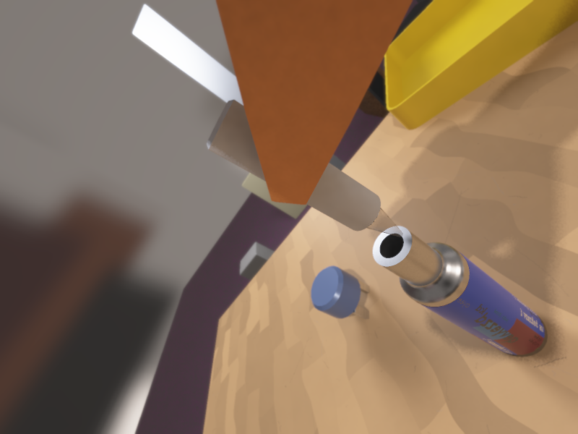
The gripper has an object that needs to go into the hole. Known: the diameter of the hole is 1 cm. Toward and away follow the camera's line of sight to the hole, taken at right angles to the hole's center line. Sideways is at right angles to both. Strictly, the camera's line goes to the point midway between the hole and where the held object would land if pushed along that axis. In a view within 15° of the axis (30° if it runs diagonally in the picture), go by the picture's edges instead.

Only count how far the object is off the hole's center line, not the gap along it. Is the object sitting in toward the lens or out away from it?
in

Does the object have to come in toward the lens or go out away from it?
out

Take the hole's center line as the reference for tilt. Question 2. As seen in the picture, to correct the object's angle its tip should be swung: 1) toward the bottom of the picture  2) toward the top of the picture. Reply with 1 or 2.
1

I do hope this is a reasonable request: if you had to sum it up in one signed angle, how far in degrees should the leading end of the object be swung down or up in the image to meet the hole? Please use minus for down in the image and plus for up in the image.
-4°

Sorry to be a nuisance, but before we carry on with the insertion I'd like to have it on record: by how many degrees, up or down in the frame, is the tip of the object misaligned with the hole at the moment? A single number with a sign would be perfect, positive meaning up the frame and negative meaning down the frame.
+4°

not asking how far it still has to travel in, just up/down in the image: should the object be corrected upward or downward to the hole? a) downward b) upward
a

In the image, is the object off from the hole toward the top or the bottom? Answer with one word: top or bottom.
top

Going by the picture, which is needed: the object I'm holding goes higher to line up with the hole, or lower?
lower
